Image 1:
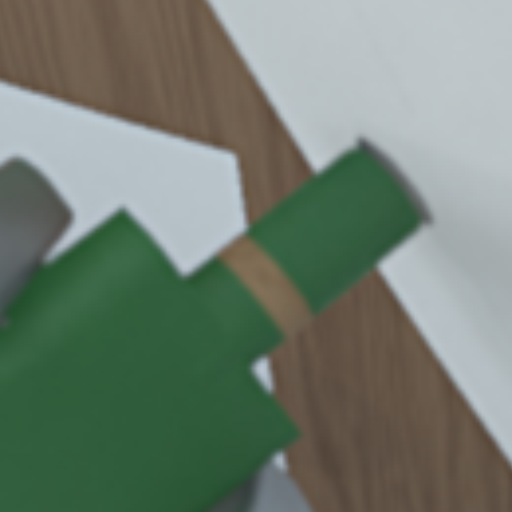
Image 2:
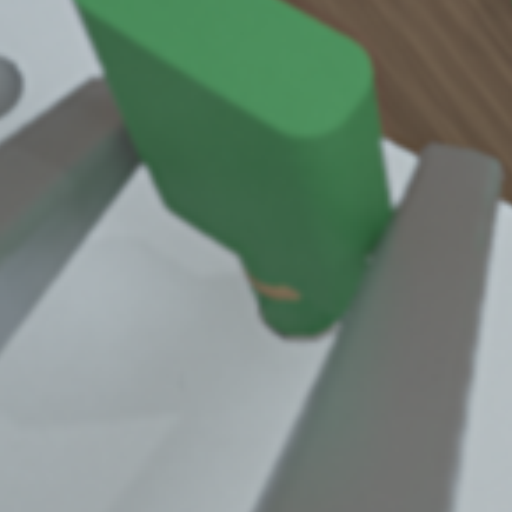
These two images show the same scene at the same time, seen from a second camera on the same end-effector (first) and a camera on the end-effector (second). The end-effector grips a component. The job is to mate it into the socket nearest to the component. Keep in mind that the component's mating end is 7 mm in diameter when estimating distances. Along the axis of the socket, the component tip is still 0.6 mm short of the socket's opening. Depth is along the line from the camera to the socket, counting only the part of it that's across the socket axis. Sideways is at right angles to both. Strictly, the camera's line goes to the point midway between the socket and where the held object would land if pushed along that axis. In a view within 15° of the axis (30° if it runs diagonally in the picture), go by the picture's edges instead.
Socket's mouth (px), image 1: (393, 181)
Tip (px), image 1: (386, 187)
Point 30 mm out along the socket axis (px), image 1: (18, 475)
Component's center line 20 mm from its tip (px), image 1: (138, 383)
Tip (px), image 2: (302, 299)
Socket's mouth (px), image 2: (302, 301)
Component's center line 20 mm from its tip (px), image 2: (266, 196)
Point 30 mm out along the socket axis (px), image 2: (245, 132)
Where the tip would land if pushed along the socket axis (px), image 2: (303, 302)
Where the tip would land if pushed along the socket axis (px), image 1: (393, 181)
